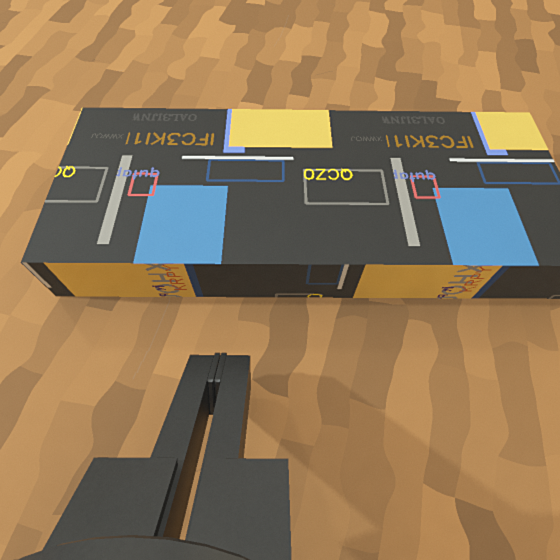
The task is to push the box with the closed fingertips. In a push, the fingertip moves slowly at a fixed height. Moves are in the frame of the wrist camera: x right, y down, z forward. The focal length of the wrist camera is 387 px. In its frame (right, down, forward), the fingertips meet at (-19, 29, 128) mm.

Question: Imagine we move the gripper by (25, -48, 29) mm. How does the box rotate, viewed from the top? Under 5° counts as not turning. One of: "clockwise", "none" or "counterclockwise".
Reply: none
